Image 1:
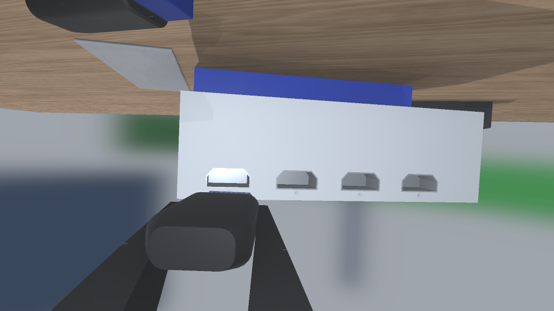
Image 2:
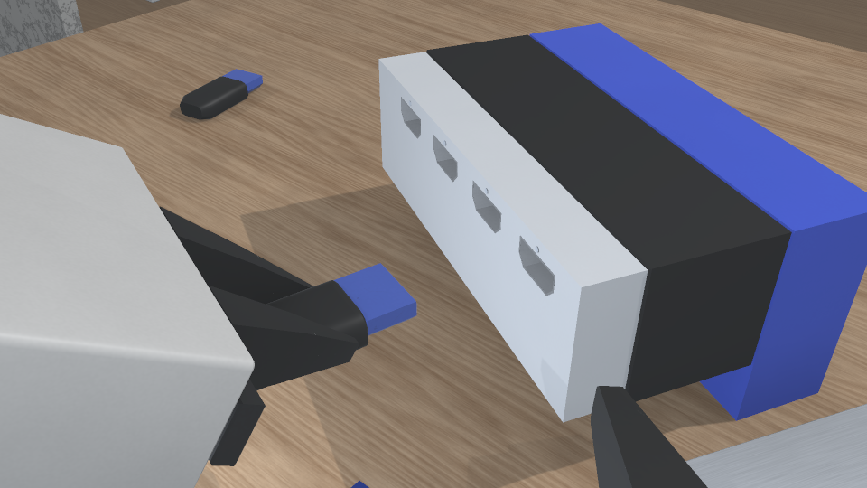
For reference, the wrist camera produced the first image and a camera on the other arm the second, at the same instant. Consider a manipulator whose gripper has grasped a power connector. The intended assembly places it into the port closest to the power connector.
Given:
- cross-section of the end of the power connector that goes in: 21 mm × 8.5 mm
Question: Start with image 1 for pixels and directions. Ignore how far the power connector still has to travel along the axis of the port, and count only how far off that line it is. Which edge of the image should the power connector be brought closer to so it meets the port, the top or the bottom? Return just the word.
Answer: top
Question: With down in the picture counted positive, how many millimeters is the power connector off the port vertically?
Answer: 3.8 mm
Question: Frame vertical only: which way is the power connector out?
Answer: Toward the bottom
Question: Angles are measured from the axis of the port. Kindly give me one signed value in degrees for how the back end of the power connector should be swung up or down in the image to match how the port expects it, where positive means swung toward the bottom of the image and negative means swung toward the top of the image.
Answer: +2°
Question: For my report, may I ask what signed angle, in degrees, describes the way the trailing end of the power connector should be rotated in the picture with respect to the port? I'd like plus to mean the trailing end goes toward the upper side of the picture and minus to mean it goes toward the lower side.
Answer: -2°
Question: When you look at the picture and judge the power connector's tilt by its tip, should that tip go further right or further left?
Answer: The tip should go further left.
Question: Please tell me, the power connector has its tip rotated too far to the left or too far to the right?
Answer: Too far to the right.
